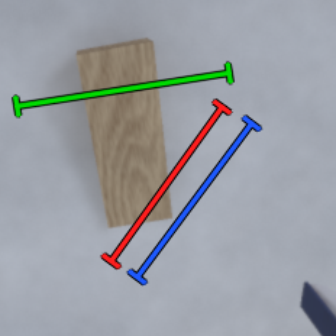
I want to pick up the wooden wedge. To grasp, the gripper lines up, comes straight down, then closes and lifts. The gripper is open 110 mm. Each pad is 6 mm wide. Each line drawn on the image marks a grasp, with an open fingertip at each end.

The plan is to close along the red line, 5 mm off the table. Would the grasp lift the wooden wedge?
No.
